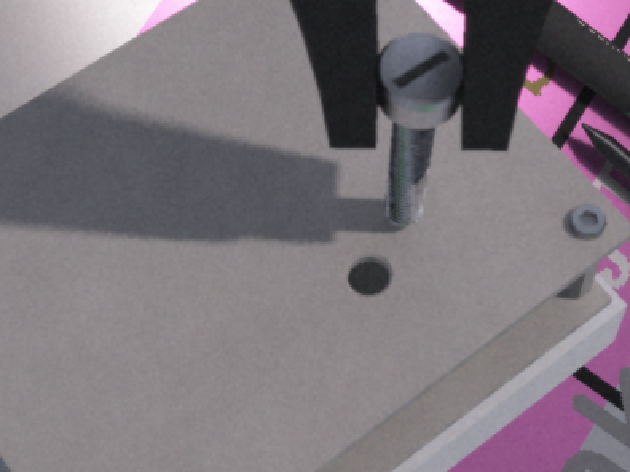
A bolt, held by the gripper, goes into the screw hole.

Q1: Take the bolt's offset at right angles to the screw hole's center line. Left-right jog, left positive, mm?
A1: 6 mm
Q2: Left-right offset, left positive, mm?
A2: -6 mm
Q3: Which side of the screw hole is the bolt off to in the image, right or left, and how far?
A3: Right, 6 mm
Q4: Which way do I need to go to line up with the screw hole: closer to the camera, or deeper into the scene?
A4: Closer to the camera.
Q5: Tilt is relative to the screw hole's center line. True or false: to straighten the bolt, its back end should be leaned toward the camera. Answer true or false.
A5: false
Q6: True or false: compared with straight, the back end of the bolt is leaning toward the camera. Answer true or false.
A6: true
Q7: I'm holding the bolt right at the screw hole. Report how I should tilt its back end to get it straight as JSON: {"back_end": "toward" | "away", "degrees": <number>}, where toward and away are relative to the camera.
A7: {"back_end": "away", "degrees": 4}
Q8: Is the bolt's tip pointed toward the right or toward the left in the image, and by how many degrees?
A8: Toward the left, 3°
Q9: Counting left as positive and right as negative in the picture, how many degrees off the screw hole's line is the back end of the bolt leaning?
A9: -3°
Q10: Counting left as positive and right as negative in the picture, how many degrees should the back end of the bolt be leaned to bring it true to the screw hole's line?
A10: 3°
